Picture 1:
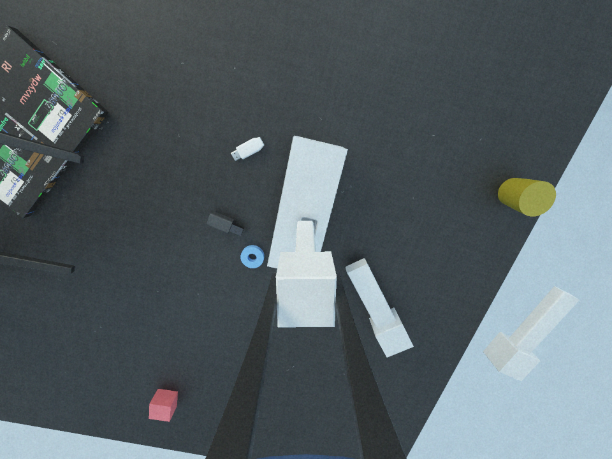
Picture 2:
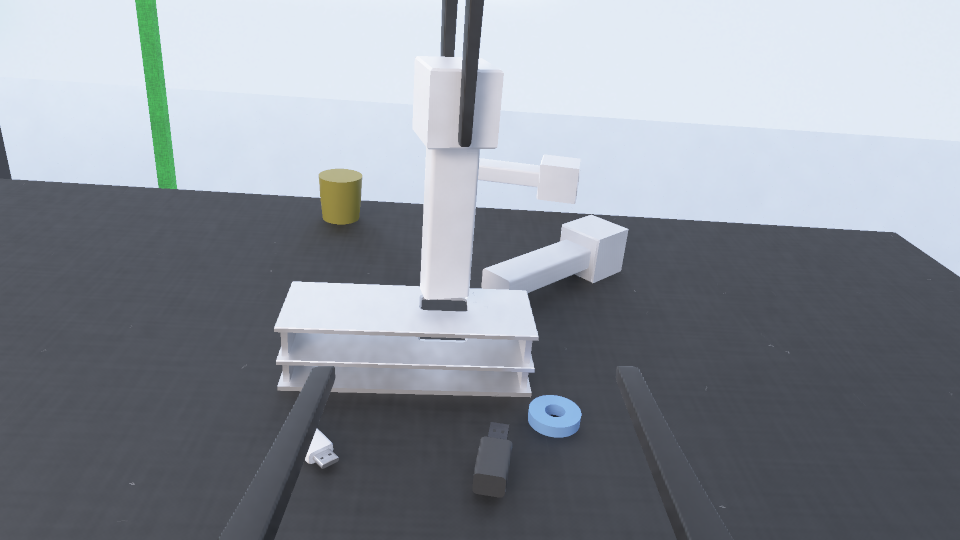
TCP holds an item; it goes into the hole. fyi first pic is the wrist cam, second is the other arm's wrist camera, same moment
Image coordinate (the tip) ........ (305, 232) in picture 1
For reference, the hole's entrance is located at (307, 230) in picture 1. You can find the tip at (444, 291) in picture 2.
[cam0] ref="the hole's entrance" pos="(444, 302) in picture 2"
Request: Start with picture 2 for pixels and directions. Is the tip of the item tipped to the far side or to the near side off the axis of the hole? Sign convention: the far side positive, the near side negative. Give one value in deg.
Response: 0
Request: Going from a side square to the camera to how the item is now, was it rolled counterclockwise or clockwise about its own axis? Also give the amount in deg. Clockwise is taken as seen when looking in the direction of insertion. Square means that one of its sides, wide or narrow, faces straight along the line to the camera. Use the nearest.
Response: 15 deg counterclockwise
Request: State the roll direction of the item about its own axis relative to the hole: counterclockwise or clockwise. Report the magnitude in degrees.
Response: 13 deg counterclockwise
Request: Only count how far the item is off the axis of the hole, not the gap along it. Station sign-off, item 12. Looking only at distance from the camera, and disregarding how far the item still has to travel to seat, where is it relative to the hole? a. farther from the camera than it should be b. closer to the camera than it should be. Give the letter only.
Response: b
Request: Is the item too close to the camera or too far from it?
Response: Too close
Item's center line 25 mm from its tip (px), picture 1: (305, 243)
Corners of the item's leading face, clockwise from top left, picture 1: (297, 220), (313, 220), (313, 244), (297, 244)
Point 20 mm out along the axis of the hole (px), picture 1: (307, 239)
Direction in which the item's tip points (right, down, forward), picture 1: [-0.01, -0.33, 0.94]
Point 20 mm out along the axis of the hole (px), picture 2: (446, 265)
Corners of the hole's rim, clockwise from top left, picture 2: (421, 294), (466, 296), (468, 310), (421, 308)
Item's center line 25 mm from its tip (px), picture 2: (447, 244)
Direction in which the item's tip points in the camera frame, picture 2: [-0.07, 0.91, 0.42]
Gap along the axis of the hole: 6.9 mm
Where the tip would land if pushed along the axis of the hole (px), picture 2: (443, 304)
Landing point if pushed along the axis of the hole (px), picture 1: (305, 230)
